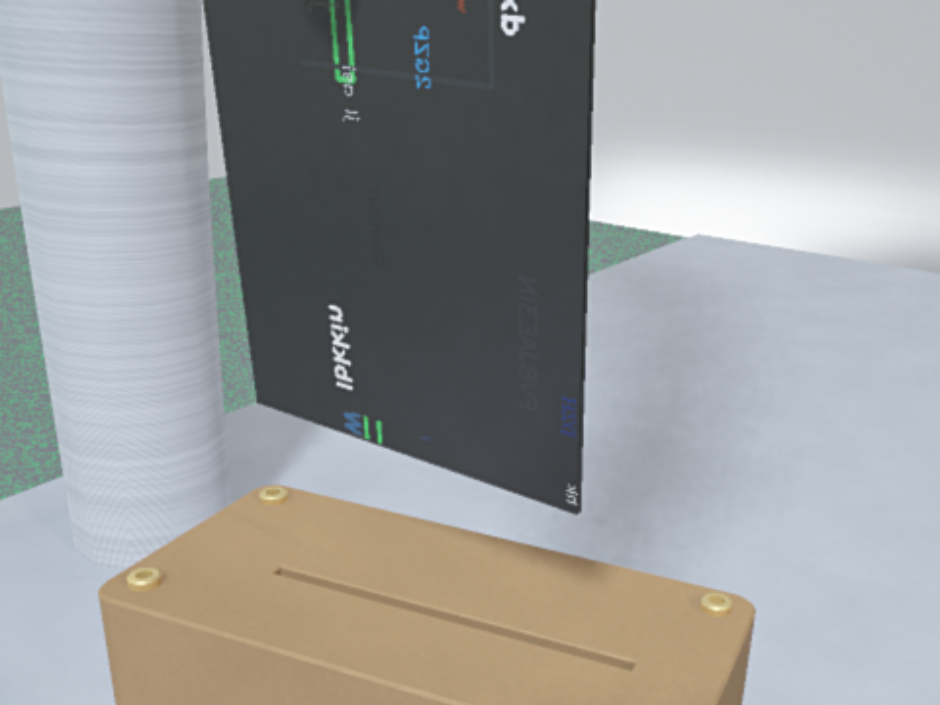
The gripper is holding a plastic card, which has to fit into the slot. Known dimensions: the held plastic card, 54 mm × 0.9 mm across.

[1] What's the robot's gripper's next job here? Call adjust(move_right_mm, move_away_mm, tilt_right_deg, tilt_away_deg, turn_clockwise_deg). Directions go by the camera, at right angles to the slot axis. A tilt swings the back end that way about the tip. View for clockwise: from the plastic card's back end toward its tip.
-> adjust(5.2, -2.7, 2, 4, -11)
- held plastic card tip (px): (404, 453)
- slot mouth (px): (444, 614)
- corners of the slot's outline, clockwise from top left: (274, 573), (283, 566), (632, 660), (627, 668)
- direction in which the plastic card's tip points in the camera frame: [-0.03, 0.88, 0.47]
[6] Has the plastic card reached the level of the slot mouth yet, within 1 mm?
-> no
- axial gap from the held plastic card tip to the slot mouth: 23.2 mm
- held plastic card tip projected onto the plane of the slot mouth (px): (406, 605)
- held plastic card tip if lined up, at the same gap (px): (444, 462)
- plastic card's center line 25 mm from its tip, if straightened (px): (401, 265)
